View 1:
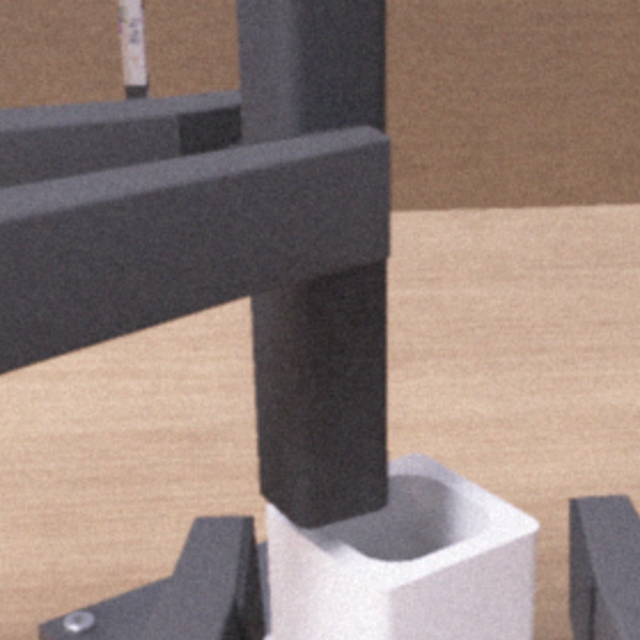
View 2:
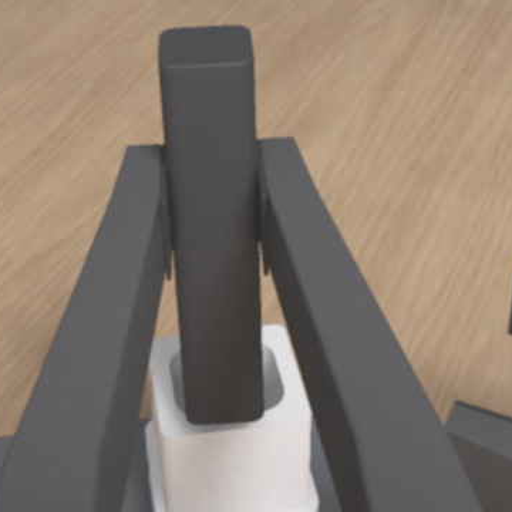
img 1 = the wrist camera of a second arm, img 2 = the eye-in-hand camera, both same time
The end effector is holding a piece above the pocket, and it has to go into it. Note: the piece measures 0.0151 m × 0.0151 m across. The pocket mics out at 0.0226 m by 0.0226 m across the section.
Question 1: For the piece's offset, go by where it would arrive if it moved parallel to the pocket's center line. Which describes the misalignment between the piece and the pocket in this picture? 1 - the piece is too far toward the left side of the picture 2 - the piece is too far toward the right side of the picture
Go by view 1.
1
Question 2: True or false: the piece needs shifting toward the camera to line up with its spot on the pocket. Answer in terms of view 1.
False
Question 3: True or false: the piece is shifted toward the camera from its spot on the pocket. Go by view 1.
True
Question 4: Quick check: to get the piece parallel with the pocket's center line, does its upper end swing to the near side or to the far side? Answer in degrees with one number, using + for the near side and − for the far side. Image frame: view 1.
1
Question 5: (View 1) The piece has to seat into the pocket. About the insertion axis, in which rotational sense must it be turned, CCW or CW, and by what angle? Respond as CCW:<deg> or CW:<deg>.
CCW:7
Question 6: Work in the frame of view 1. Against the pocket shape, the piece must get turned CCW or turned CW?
CCW
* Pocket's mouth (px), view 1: (401, 516)
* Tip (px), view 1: (323, 498)
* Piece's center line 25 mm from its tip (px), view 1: (319, 336)
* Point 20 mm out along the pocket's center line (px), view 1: (401, 394)
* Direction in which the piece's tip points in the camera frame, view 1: [-0.01, 0.87, 0.50]
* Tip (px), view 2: (224, 397)
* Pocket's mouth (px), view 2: (226, 377)
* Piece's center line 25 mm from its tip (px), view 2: (218, 295)
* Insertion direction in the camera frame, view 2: [0.02, 0.85, 0.52]
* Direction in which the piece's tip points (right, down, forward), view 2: [0.04, 0.86, 0.52]
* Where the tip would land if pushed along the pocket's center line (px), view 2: (224, 421)
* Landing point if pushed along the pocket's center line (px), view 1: (324, 536)
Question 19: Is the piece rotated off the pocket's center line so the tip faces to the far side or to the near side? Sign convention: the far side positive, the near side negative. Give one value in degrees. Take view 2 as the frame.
0
